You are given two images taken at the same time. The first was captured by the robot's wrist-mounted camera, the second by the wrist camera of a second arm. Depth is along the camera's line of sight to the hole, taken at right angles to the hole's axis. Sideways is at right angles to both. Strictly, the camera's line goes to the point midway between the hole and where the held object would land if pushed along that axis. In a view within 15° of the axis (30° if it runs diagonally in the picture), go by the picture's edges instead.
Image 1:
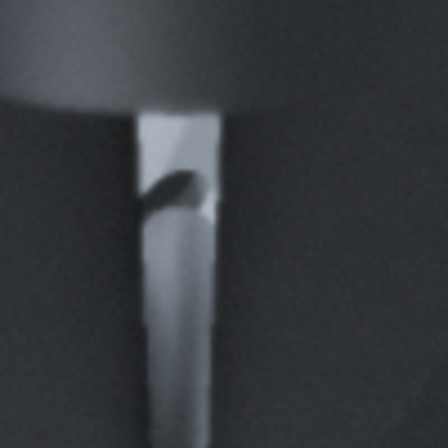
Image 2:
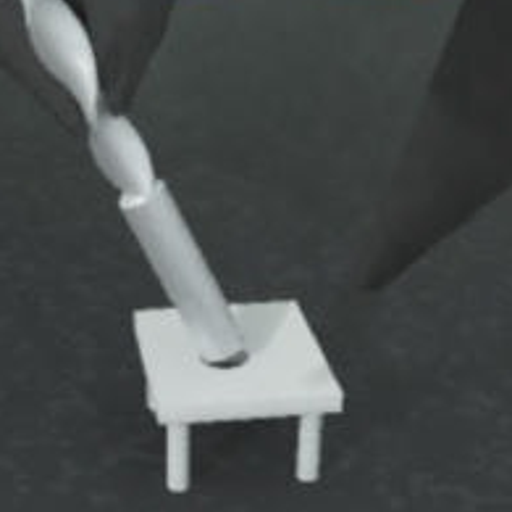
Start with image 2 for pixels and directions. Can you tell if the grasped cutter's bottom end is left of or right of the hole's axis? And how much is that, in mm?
Right, 0.1 mm

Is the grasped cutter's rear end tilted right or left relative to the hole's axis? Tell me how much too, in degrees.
Left, 26 deg

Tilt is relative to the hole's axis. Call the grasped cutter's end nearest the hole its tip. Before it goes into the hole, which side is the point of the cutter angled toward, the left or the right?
It's angled toward the right.

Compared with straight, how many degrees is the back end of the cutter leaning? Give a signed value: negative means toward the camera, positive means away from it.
-3°

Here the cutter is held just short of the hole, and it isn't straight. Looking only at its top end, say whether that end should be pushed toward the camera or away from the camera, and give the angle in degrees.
Away from the camera, 3°
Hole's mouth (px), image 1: [171, 202]
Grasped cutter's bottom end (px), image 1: [179, 228]
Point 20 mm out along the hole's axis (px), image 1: [230, 301]
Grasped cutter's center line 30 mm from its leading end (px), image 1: [179, 393]
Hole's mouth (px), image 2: [224, 356]
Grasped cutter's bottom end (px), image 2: [224, 350]
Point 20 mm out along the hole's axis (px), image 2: [226, 283]
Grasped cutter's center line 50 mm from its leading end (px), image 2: [133, 178]
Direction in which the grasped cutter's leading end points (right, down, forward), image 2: [0.46, 0.78, 0.43]
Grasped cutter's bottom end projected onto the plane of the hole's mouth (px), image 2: [224, 361]
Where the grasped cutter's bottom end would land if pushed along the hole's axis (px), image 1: [170, 213]
